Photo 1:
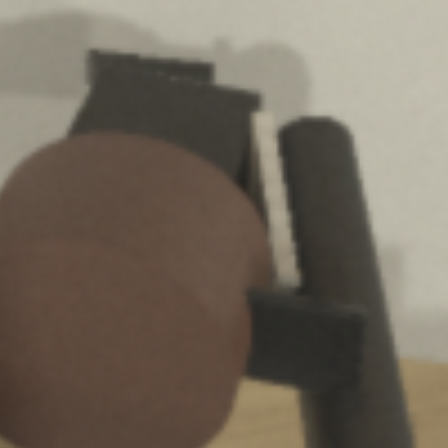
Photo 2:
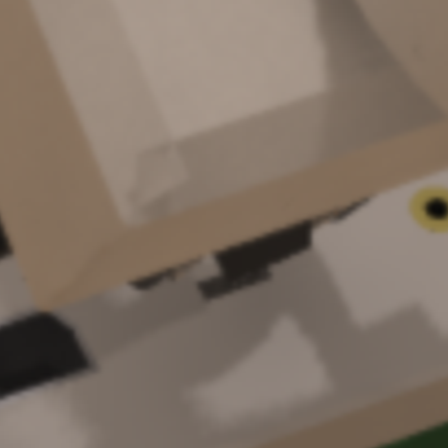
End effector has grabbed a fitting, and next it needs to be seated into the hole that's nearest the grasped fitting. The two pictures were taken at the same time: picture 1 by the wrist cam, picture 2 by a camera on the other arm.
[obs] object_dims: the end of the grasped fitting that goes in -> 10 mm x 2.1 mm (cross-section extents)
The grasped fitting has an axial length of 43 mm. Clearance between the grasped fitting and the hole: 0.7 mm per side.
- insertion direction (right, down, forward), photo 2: [0.04, 0.51, 0.86]
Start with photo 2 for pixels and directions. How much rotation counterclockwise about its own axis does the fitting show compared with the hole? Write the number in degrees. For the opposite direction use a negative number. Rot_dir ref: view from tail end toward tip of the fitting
1
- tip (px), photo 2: (259, 265)
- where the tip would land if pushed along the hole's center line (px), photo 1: (192, 79)
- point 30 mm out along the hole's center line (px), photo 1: (133, 253)
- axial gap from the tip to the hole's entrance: 2.2 mm
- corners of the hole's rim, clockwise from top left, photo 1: (86, 49), (215, 63), (212, 99), (83, 85)
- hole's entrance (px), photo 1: (149, 74)
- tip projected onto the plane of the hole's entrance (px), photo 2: (257, 272)
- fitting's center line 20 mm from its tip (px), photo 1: (147, 198)
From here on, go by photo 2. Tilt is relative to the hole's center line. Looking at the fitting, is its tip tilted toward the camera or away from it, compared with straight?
away
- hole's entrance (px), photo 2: (234, 280)
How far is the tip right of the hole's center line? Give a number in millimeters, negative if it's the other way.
3.2
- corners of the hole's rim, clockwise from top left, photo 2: (195, 283), (263, 259), (273, 277), (205, 301)
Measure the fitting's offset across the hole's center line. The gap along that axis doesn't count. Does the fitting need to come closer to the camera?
Yes.
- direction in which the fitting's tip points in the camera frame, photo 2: [0.19, 0.46, 0.87]
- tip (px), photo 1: (192, 90)
